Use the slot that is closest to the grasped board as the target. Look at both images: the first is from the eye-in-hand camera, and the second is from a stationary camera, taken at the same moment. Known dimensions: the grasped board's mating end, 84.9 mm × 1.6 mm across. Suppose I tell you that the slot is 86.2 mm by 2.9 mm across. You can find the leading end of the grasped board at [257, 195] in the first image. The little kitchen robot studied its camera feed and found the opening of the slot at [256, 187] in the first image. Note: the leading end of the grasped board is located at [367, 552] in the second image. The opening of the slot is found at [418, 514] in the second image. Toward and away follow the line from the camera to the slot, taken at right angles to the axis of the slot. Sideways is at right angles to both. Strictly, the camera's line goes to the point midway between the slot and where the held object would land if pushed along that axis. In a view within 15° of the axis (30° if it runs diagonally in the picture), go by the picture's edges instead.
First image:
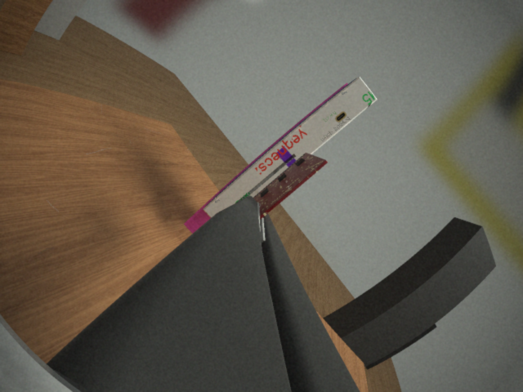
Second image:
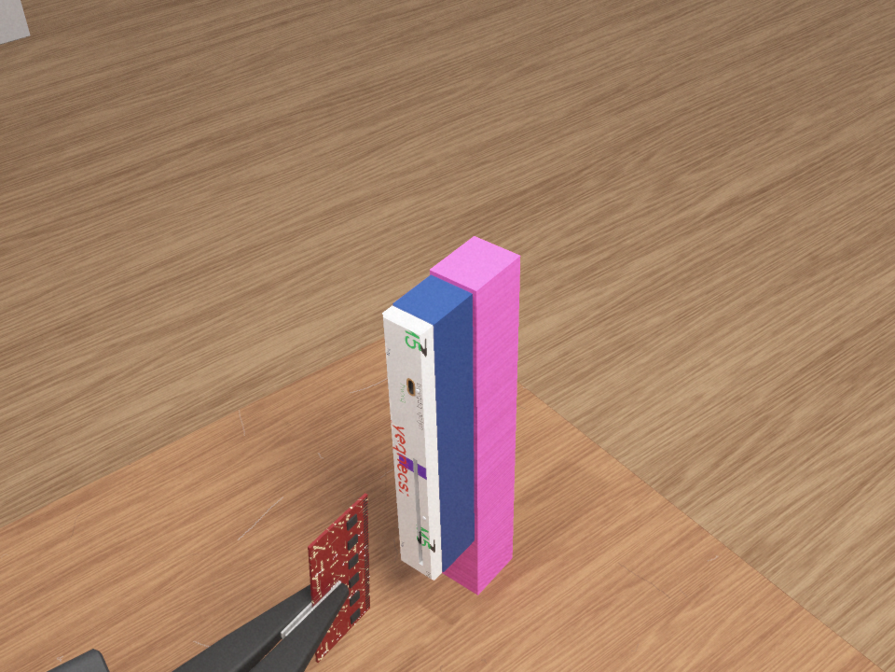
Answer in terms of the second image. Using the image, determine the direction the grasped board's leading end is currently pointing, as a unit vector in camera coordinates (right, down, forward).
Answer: [0.56, -0.47, 0.68]
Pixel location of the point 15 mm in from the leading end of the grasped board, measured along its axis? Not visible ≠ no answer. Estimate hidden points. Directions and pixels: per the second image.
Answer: [349, 570]
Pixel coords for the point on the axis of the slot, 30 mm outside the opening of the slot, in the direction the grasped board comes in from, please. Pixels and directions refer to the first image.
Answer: [251, 197]
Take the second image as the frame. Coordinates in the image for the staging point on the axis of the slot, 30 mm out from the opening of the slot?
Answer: [382, 548]
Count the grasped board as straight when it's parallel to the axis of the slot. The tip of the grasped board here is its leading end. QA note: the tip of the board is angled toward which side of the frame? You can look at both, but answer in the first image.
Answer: Left
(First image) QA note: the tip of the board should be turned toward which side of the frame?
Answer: Right
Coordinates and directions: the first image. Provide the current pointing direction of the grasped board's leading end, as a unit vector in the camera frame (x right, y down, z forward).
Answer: [-0.02, -0.25, 0.97]
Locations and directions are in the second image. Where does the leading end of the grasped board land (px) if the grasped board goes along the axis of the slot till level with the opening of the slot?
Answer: [417, 505]
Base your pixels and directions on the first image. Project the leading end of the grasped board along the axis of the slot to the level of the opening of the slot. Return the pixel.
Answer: [262, 182]
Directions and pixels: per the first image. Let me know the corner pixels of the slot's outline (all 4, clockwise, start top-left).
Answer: [220, 215], [293, 154], [295, 156], [222, 218]
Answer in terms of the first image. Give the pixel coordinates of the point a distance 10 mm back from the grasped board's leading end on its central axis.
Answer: [257, 199]
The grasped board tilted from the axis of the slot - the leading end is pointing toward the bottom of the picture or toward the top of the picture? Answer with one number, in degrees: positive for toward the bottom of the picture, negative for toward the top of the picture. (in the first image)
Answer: 0
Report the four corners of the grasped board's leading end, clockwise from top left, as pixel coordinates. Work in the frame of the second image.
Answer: [365, 495], [367, 497], [370, 605], [368, 604]
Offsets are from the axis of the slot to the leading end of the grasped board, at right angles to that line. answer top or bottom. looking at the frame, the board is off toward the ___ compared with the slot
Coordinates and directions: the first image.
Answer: top
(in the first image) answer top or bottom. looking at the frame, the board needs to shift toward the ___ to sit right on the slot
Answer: bottom
